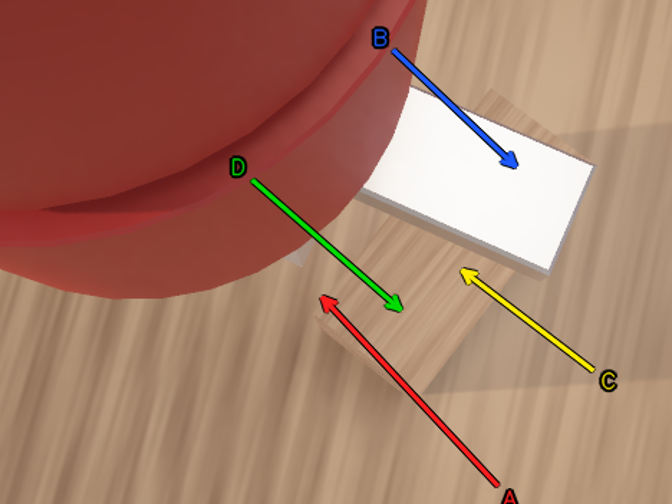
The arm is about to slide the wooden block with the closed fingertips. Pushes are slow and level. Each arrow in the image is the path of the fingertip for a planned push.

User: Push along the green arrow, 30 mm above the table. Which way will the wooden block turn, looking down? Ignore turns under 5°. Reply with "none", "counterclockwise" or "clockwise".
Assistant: counterclockwise
